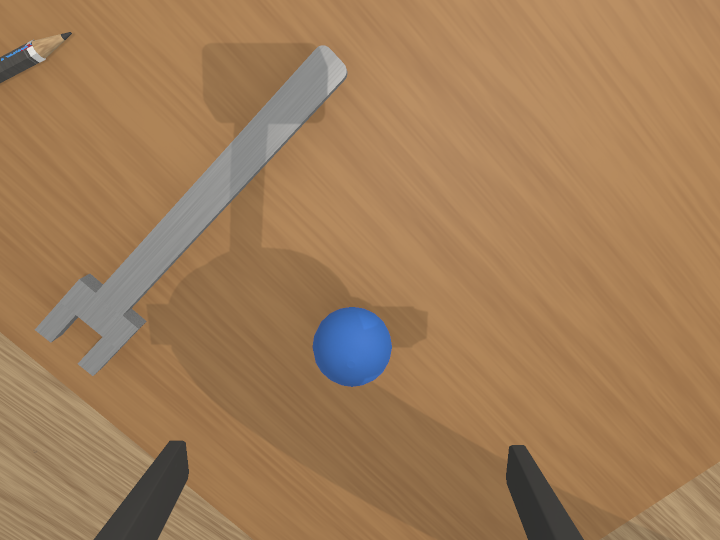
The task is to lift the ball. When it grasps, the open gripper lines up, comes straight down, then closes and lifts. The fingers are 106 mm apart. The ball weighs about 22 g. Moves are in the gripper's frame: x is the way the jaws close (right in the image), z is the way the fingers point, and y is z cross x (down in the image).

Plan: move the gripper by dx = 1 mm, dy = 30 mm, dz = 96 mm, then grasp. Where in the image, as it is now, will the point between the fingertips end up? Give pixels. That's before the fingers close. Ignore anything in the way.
(355, 389)

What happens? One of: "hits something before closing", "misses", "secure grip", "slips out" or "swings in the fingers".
slips out
